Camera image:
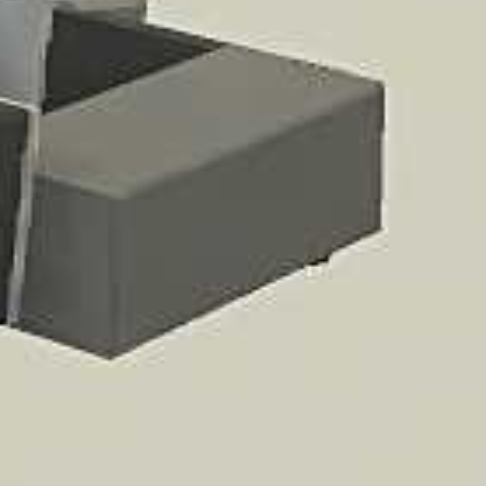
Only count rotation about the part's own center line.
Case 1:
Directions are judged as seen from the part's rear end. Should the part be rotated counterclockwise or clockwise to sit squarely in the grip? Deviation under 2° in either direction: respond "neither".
Counterclockwise
